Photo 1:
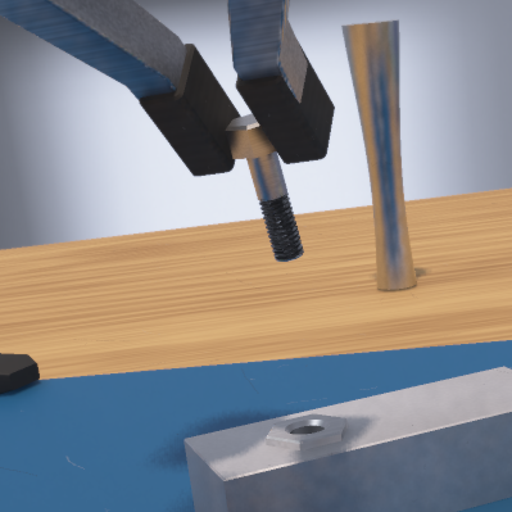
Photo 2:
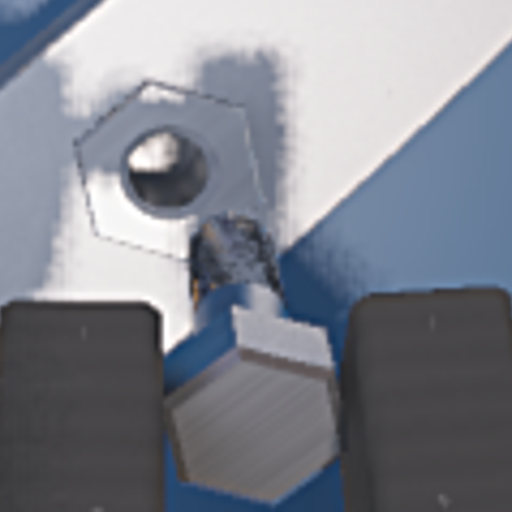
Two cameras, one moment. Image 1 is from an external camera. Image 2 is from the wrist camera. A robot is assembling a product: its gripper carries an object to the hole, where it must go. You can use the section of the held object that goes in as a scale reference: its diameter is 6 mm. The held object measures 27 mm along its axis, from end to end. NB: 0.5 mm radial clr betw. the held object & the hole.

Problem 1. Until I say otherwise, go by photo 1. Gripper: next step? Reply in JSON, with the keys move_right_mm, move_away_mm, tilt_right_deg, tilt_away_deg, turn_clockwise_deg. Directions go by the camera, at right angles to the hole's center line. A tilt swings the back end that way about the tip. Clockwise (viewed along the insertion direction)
{"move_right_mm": -0.9, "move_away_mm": 0.1, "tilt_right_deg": 8, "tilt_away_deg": 8, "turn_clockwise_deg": 0}

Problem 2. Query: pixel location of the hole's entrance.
(306, 426)

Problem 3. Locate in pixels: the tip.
(289, 256)

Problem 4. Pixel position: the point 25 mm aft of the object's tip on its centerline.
(254, 130)

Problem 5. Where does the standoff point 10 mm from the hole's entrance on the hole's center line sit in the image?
(300, 379)

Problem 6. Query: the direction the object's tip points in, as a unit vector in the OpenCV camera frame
[0.21, 0.87, 0.44]

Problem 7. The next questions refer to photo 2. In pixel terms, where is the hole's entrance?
(169, 173)

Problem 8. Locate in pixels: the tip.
(229, 249)

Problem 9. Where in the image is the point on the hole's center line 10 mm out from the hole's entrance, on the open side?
(181, 193)

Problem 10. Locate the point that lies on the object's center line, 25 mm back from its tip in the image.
(254, 414)

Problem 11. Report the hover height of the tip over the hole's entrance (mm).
34.5 mm

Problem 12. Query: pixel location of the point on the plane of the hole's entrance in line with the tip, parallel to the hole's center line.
(179, 170)

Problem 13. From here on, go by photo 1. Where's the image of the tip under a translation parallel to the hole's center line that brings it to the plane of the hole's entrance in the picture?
(311, 426)
